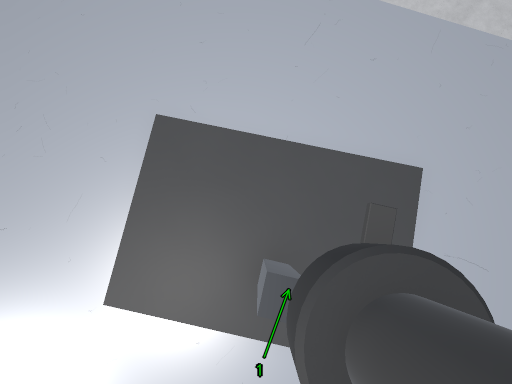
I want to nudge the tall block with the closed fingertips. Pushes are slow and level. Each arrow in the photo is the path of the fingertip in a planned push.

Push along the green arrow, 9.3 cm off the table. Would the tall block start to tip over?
Yes
